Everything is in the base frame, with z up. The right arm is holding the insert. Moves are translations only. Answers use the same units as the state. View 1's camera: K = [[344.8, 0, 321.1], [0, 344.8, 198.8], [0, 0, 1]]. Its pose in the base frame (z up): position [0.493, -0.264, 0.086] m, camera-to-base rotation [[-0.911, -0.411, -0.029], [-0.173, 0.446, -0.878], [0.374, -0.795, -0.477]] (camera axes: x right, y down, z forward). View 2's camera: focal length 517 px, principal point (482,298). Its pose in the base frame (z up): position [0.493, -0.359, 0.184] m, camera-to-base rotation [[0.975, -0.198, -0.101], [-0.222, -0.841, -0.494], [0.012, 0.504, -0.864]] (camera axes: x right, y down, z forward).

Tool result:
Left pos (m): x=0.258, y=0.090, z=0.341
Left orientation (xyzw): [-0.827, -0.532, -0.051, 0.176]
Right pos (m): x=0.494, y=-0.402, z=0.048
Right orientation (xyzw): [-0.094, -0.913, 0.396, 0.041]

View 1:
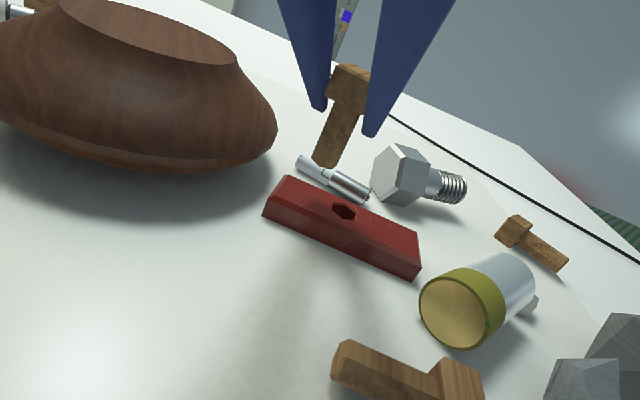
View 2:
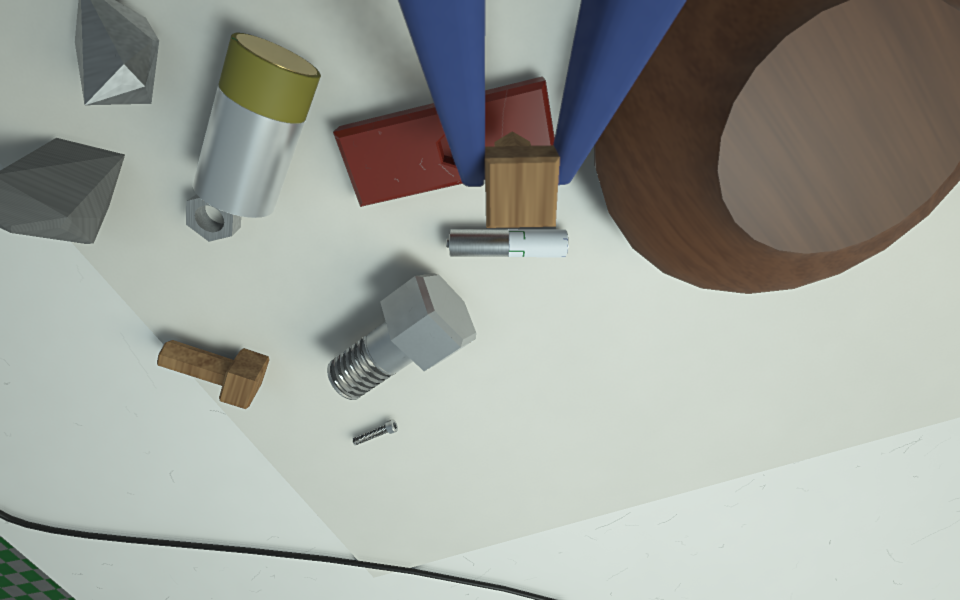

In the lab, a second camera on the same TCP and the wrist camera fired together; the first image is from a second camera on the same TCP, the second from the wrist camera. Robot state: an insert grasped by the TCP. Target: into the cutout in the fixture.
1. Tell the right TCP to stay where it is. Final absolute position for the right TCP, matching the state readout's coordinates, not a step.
x=0.494, y=-0.402, z=0.048

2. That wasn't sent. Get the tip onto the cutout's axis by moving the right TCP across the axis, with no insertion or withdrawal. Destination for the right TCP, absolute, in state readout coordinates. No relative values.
x=0.477, y=-0.402, z=0.048
